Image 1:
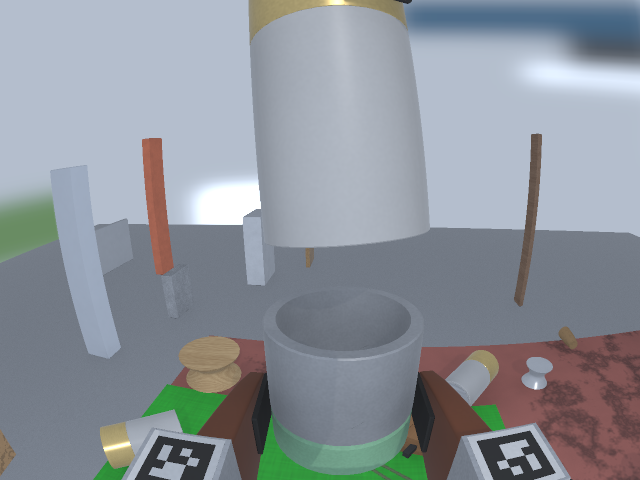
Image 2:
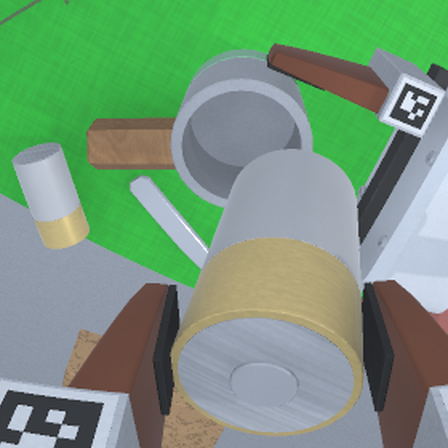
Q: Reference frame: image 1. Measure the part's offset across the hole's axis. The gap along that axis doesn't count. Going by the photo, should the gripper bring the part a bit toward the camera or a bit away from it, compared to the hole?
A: A bit away from the camera, 15 mm.
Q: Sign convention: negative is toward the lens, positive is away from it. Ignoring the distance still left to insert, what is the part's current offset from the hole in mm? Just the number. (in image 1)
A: -15
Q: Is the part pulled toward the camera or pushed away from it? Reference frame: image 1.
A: pulled
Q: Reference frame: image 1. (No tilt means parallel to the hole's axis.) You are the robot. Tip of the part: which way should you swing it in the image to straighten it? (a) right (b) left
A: b
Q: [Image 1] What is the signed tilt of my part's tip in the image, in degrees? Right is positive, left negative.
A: 5°
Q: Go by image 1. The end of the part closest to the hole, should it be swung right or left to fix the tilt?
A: It should be swung left.
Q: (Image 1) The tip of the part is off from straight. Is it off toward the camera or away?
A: toward
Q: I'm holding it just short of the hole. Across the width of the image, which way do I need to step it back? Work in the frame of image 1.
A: To the left.
